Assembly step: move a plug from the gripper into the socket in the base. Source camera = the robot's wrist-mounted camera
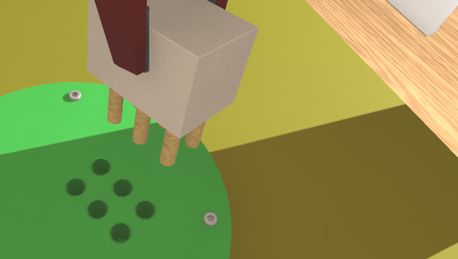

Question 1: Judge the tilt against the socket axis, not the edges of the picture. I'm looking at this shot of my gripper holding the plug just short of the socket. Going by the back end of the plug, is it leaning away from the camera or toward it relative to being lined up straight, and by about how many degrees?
Away from the camera, 14°
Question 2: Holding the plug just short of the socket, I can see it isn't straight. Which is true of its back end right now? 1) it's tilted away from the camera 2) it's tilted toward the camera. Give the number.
1
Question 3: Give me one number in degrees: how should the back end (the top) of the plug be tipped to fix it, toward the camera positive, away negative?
+14°
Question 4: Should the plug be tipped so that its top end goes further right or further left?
left
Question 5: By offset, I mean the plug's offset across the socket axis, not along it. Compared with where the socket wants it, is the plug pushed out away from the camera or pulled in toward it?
Pushed out
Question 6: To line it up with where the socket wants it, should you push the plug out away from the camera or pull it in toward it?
Pull in
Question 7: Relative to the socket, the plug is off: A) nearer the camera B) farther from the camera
B
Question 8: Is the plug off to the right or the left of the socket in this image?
The right
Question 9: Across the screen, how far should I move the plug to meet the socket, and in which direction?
14.2 mm to the left
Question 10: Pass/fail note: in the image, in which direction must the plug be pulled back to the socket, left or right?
Left
